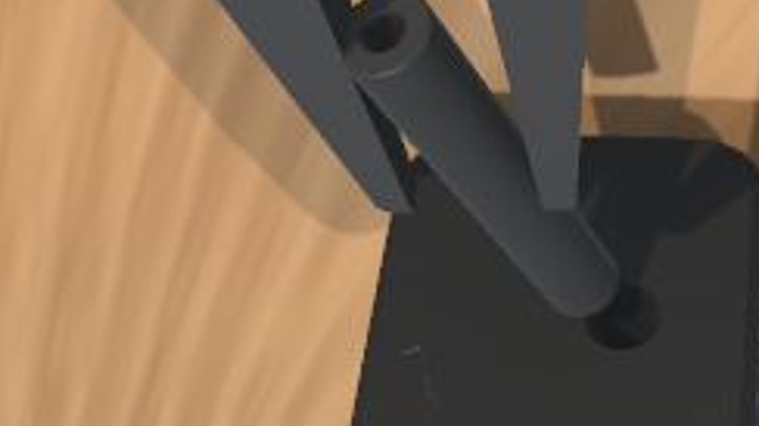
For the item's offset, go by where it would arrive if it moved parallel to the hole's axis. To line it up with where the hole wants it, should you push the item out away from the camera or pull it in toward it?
Pull in
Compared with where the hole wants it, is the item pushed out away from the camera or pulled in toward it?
Pushed out
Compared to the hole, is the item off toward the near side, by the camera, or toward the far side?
Toward the far side, 2.2 mm.
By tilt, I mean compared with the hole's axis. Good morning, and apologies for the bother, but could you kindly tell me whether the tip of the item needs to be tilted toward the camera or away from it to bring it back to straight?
Toward
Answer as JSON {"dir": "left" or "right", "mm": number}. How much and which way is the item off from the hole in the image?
{"dir": "left", "mm": 4.0}
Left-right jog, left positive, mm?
-4.0 mm
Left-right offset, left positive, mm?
4.0 mm
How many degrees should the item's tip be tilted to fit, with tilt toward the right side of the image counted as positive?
-13°
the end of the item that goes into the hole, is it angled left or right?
right
